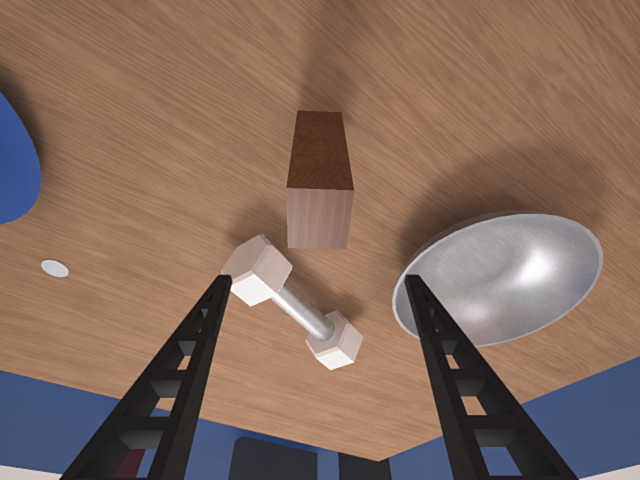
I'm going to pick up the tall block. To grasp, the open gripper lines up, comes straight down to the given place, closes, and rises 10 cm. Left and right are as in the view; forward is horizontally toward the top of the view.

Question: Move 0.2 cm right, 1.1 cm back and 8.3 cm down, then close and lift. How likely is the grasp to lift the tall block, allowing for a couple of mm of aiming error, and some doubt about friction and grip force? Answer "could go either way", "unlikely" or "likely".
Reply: likely

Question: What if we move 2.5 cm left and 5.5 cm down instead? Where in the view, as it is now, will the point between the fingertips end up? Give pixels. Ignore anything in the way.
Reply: [270, 198]

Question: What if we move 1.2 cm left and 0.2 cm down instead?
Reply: [286, 274]

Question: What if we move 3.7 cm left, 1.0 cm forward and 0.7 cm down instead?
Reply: [220, 246]

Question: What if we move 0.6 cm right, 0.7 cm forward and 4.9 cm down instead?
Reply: [331, 193]
